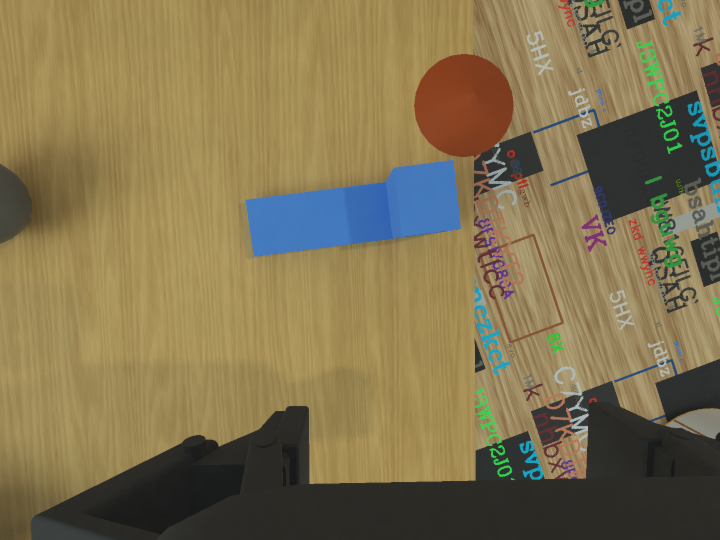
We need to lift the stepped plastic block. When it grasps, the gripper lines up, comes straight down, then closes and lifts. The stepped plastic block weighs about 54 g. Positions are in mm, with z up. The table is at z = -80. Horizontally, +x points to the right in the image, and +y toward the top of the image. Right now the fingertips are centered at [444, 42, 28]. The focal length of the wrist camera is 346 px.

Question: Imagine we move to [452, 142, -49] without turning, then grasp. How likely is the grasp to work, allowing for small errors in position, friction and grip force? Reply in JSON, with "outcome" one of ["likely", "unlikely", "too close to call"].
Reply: {"outcome": "likely"}

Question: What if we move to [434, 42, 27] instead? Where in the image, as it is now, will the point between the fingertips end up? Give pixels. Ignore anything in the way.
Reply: [414, 442]

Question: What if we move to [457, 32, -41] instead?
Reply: [436, 380]

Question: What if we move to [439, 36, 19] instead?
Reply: [425, 445]

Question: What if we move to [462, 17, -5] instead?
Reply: [472, 455]

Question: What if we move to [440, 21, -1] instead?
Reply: [416, 453]

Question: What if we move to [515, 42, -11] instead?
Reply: [598, 384]

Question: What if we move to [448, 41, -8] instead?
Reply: [434, 391]
